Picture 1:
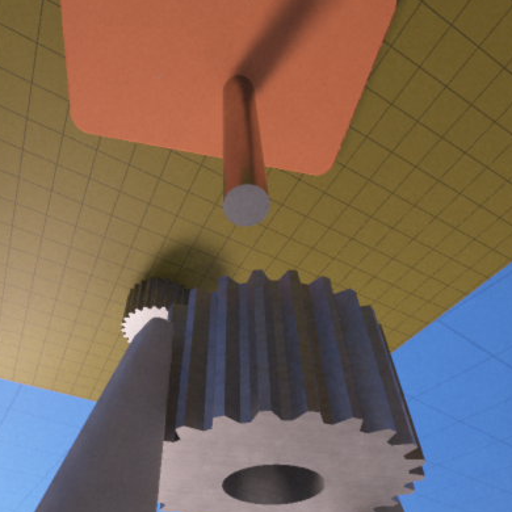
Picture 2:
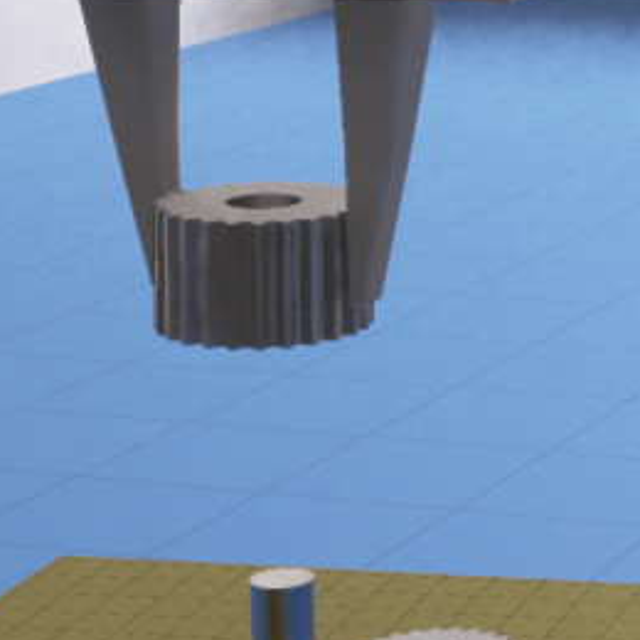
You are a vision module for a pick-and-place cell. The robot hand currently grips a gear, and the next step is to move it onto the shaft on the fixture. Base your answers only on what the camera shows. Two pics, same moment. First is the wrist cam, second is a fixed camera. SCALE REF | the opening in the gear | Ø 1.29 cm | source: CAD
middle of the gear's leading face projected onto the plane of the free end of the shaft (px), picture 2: (273, 577)
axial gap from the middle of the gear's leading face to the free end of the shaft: 43 mm

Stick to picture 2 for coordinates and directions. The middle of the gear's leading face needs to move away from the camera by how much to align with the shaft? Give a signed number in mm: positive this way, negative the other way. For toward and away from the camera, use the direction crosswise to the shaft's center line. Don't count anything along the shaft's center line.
0
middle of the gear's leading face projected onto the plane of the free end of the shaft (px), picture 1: (252, 208)
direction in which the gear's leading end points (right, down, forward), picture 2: [-0.01, 1.00, 0.09]
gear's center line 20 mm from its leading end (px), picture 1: (272, 481)
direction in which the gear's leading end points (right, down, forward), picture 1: [0.02, -0.75, 0.66]
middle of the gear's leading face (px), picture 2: (264, 323)

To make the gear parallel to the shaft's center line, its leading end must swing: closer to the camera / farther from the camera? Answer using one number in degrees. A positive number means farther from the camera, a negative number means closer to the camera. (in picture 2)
-1
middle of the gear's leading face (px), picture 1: (265, 358)
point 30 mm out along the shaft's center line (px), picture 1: (253, 298)
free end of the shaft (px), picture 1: (246, 206)
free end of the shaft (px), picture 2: (282, 578)
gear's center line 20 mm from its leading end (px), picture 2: (263, 204)
